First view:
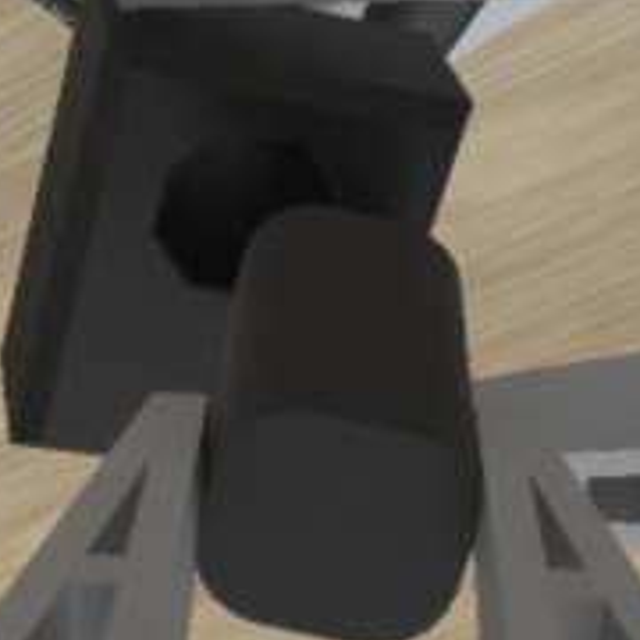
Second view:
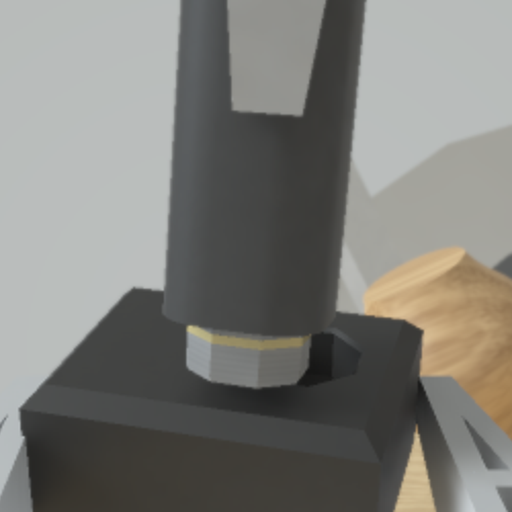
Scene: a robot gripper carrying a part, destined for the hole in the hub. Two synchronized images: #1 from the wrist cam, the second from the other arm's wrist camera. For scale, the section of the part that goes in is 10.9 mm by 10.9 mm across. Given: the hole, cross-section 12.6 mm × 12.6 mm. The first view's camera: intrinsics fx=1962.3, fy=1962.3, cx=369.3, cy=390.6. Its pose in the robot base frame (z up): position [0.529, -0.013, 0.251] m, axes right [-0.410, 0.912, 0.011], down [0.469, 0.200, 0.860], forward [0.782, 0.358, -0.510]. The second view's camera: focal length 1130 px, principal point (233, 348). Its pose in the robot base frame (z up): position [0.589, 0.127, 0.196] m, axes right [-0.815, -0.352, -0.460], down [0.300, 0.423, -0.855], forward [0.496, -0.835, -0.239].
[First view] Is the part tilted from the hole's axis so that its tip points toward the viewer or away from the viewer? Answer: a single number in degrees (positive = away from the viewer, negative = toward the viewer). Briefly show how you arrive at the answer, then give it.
Tip at (345, 277)
30 mm back along its center line: (339, 478)
If it were straight, that would be at (441, 501)
The difference has a component of 51.9 px toward the viewer
At about 12.8 px/mm, that's 51.9 / 12.8 = 4.1 mm
Its rear end leans asin(4.1 / 30) = 8° that way, so its tip points away from the viewer
Final answer: 8
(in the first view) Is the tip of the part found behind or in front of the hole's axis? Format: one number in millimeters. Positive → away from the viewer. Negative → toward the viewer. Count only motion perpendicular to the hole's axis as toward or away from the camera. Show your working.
The first view: tip at (345, 277), hole at (246, 215)
The second view: tip at (247, 370), hole at (296, 352)
Let g be the gap along the axis, d the offset away from the first view's camera, and s the offset to the right in the first view
s ≈ 5.2 mm
In the first view it looks 6.9 mm out along the axis: 0.47 g + 0.88 d - 0.03 s = 6.9
In the second view it looks -1.9 mm out along the axis: 0.89 g - 0.17 d - 0.42 s = -1.9
Solving: g = 1.7 mm, d = 7.1 mm
Final answer: 7.1
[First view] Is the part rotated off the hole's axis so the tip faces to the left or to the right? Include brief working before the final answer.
Tip at (345, 277)
30 mm back along its center line: (339, 478)
If it were straight, that would be at (441, 501)
The difference has a component of 86.2 px to the left
At about 16.0 px/mm, that's 86.2 / 16.0 = 5.4 mm
Its rear end leans asin(5.4 / 30) = 10° that way, so its tip points to the right
Final answer: Right
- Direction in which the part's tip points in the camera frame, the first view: [0.00, -0.47, 0.88]
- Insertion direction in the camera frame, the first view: [-0.21, -0.52, 0.83]
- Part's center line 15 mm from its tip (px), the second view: (259, 214)
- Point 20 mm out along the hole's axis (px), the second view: (301, 162)
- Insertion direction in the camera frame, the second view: [0.00, 0.89, 0.45]
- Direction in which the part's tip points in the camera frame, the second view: [-0.07, 0.97, 0.25]
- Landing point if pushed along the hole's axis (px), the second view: (246, 386)
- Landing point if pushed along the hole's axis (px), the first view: (340, 266)
